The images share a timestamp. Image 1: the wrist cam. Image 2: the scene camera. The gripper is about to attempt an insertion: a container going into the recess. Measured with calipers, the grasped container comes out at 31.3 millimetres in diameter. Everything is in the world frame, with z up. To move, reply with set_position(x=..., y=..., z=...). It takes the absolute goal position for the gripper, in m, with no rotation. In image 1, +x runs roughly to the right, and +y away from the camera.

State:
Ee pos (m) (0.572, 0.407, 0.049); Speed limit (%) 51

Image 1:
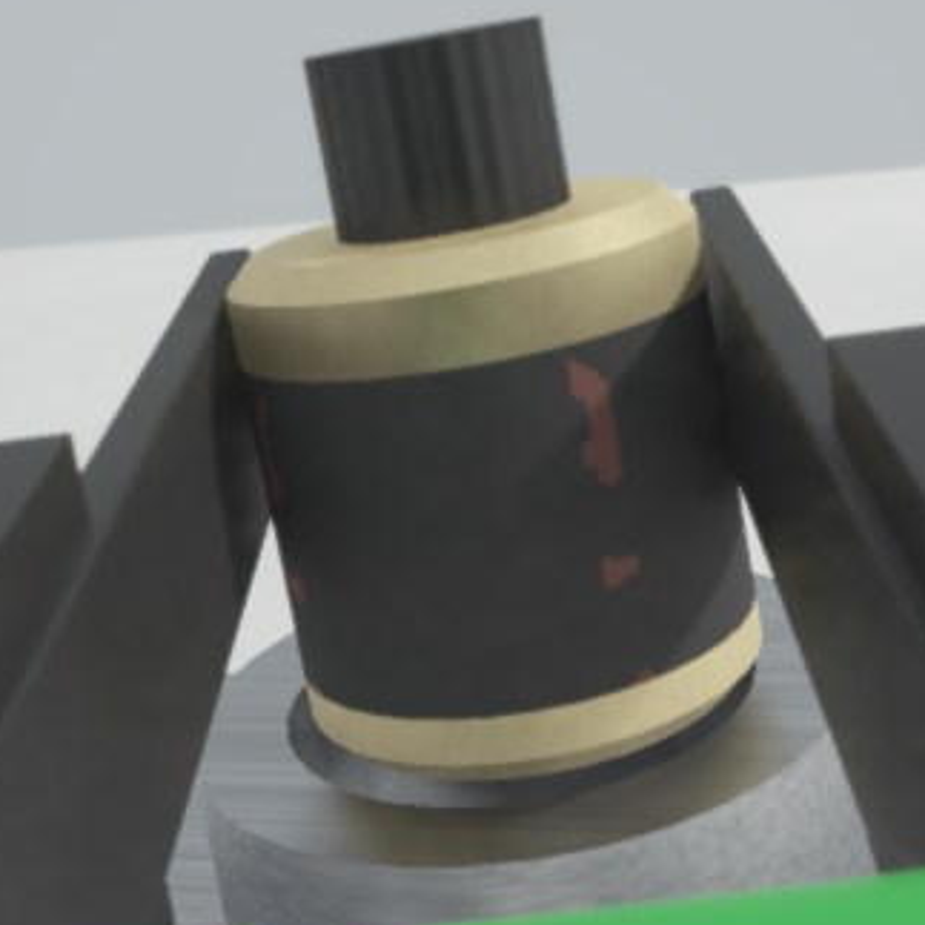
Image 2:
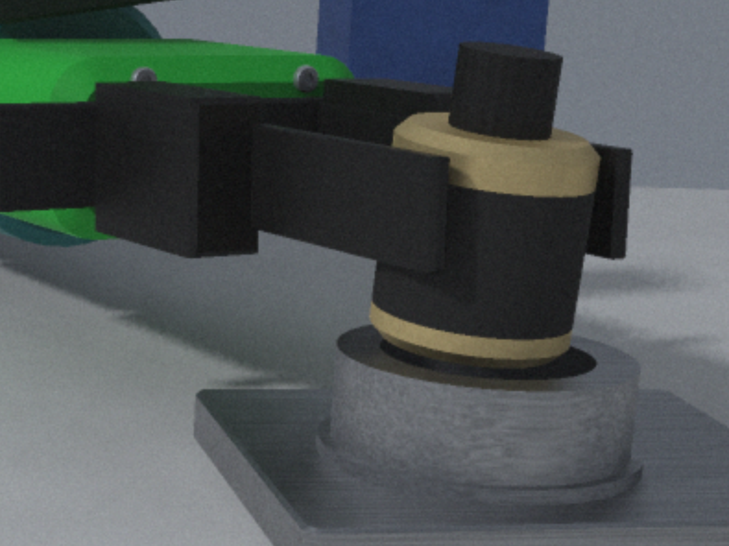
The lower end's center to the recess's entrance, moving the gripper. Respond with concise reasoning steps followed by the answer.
Now at (0.572, 0.407, 0.049)
Move by (-0.001, 0.004, -0.001)
x: 0.572 - 0.001 = 0.571
y: 0.407 + 0.004 = 0.411
z: 0.049 - 0.001 = 0.048
Answer: set_position(x=0.571, y=0.411, z=0.048)

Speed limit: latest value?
51%
